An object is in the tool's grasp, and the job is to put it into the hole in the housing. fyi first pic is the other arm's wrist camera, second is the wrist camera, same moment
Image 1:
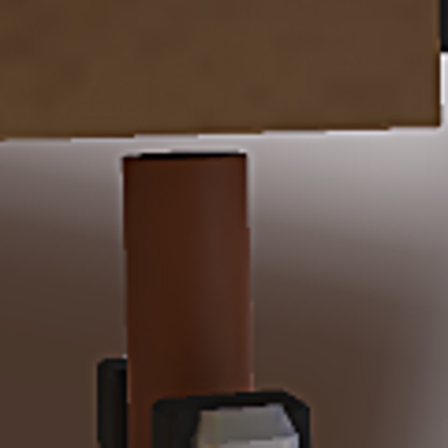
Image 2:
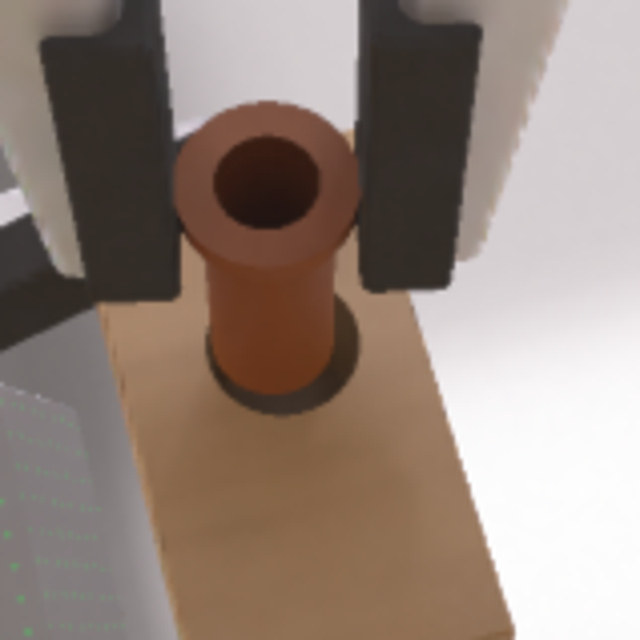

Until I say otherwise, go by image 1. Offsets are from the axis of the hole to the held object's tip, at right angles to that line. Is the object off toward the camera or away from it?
toward

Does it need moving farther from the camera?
Yes.
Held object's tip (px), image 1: (184, 155)
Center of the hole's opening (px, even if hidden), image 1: (187, 126)
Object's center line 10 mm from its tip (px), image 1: (188, 295)
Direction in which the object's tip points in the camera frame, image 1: [-0.03, -1.00, 0.02]
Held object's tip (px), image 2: (273, 338)
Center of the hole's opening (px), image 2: (282, 343)
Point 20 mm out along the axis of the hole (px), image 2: (279, 221)
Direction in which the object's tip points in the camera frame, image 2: [-0.03, 0.46, 0.89]
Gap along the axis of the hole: 2.0 mm
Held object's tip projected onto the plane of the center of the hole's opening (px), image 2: (273, 349)
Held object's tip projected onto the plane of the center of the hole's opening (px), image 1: (183, 127)

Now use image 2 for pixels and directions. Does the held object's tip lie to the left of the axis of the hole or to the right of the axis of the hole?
Left

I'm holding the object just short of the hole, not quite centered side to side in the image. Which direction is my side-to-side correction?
Rightward.
